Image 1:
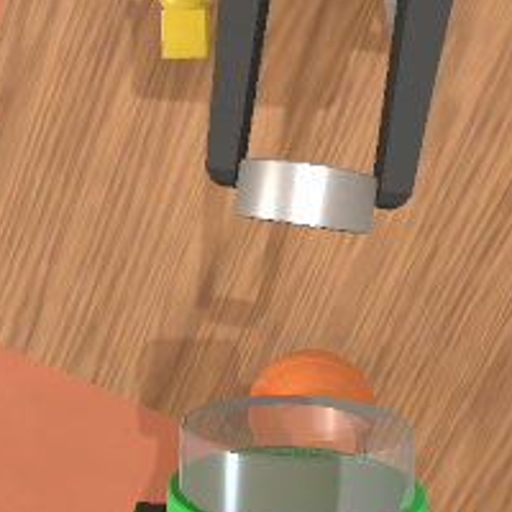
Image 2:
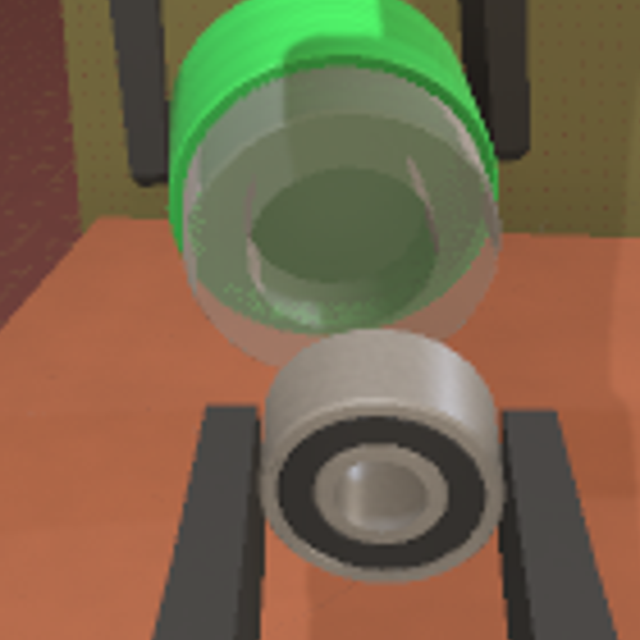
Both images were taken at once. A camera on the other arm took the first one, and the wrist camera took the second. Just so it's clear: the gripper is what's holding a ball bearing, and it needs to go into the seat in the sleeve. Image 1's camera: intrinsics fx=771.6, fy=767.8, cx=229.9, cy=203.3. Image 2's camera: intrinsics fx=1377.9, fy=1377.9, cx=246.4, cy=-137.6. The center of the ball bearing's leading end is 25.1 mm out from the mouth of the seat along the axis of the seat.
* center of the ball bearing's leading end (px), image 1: (300, 224)
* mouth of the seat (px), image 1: (296, 421)
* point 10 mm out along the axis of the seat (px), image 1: (297, 342)
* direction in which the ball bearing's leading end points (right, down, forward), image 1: [-0.14, 0.99, -0.03]
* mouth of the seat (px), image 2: (343, 250)
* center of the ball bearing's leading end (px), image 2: (379, 421)
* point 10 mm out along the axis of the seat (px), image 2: (356, 321)
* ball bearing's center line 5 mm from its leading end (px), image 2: (380, 474)
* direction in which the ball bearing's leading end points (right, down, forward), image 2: [0.07, -0.38, 0.92]
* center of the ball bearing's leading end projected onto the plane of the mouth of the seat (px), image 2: (341, 221)
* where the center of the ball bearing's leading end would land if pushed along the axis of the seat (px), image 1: (297, 428)

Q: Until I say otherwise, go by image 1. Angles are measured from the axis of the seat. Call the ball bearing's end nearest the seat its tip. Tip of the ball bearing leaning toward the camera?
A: Yes

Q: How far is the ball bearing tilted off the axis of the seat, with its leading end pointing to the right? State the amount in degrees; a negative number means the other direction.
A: -7

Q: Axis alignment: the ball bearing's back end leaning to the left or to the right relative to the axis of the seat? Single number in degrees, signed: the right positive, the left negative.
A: 7

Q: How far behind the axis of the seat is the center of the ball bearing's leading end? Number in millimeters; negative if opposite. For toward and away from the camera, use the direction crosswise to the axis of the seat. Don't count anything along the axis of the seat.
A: -3

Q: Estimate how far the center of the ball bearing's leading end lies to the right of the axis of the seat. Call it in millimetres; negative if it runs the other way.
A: 0
